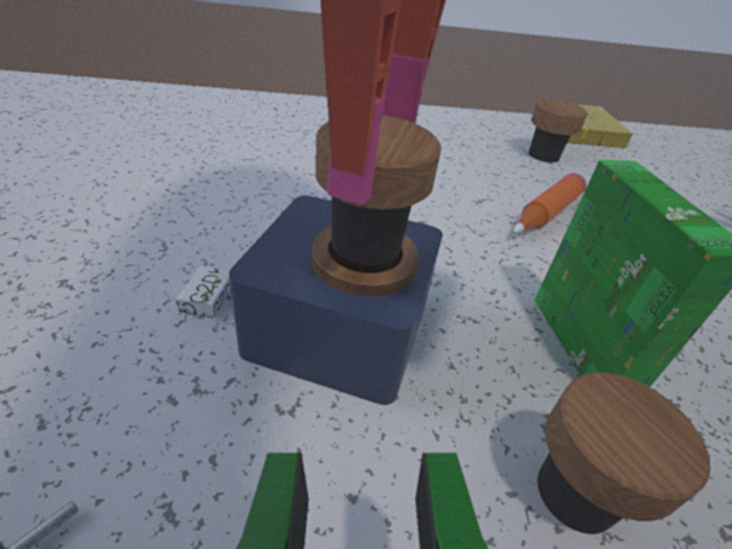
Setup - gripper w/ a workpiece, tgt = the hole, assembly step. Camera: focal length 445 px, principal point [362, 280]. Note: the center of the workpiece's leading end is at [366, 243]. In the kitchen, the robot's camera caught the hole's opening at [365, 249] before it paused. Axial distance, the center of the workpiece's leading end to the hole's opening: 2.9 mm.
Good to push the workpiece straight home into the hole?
Yes. It's lined up and straight, so push it straight in.
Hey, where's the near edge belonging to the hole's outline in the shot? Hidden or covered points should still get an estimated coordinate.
[362, 273]
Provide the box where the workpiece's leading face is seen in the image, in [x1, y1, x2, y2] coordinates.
[331, 224, 400, 265]
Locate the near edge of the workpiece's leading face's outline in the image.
[363, 264]
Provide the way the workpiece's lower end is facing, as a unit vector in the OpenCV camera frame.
[-0.09, 0.76, 0.64]
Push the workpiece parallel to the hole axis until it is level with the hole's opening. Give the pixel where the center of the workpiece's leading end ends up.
[365, 249]
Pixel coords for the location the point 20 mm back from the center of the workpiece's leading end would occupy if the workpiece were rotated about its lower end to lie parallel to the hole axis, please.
[372, 197]
